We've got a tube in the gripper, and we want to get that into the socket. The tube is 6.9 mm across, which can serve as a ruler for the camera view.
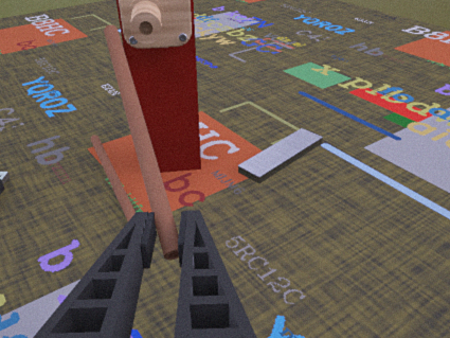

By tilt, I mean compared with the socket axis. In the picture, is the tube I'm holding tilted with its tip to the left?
Yes
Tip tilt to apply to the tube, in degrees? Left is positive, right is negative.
-15.1°
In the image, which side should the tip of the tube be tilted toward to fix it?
Right
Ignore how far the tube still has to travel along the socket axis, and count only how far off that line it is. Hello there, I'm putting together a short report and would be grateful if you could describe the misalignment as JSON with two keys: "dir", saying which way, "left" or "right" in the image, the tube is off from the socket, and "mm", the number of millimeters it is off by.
{"dir": "left", "mm": 16.9}
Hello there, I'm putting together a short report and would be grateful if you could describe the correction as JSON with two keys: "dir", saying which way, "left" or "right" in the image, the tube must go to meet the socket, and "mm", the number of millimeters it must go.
{"dir": "right", "mm": 16.9}
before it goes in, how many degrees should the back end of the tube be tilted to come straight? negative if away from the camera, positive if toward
+14.7°
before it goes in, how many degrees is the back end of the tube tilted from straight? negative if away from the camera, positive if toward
-14.7°
